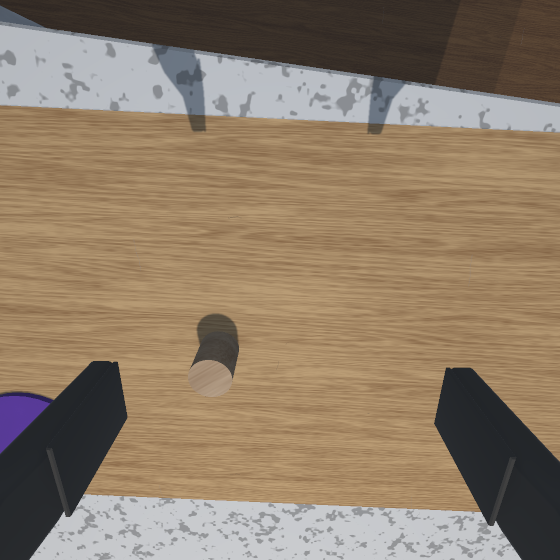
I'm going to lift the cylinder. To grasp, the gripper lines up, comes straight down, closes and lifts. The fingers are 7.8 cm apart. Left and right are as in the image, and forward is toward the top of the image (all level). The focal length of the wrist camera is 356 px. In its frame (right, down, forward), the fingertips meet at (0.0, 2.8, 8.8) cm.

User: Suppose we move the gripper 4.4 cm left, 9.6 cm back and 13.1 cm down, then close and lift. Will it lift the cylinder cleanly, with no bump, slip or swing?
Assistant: No
